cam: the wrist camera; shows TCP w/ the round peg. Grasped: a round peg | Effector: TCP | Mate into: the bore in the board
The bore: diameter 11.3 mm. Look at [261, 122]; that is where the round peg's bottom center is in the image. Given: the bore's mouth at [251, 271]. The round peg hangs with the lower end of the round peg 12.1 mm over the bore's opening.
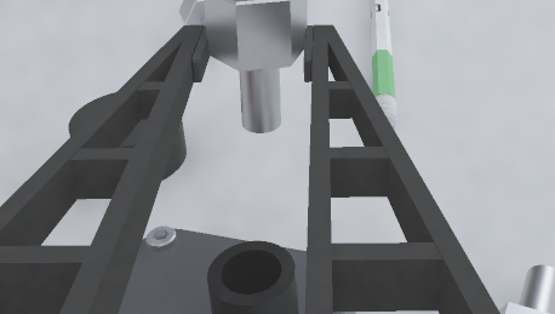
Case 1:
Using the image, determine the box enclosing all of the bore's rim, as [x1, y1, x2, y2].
[221, 250, 281, 294]
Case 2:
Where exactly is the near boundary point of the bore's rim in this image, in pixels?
[253, 293]
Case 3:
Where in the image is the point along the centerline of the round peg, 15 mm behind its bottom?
[259, 61]
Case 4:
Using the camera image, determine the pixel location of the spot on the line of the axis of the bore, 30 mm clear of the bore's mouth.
[236, 136]
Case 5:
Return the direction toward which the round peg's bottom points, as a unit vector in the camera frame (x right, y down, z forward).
[-0.01, 0.92, 0.40]
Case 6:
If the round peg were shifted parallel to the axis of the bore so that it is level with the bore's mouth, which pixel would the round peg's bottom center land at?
[265, 168]
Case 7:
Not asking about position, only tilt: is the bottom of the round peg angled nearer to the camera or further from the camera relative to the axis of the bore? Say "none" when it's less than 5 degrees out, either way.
none
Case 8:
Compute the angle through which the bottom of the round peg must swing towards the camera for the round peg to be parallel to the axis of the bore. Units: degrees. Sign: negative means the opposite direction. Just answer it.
-1
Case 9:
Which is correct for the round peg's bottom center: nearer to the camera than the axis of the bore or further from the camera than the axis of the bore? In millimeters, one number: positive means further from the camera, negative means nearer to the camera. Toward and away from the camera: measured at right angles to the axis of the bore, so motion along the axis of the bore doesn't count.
31
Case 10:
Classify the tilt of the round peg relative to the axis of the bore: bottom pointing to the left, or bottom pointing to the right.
Left
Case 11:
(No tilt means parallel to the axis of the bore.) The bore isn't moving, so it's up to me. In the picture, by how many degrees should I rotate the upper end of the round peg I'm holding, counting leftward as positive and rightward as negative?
2°
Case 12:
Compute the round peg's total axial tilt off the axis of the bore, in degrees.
3
